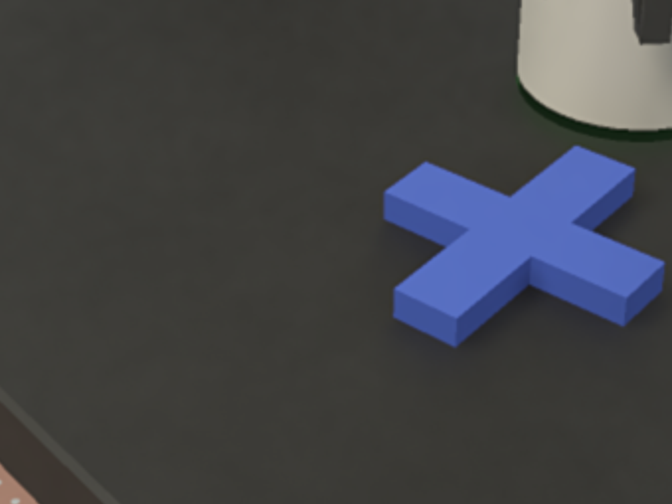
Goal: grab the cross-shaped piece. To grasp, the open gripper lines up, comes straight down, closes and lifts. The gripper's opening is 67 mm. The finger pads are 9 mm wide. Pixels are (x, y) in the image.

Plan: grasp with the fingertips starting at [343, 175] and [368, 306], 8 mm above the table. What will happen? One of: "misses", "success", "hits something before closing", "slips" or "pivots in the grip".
misses
